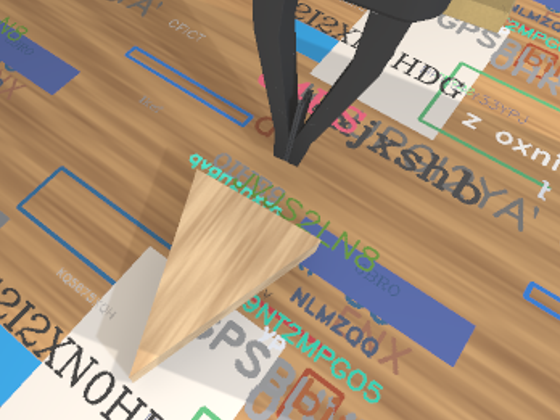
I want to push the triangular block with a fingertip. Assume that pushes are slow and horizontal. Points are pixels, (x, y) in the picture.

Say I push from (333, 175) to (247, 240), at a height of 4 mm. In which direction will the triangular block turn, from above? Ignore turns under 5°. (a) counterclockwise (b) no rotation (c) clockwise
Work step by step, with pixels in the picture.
In the picture, it goes mostly left.
The center of mass is at (218, 260).
The push's line passes through the center of mass.
Pushing left, through the center of mass, slides it with almost no turn.
Answer: b
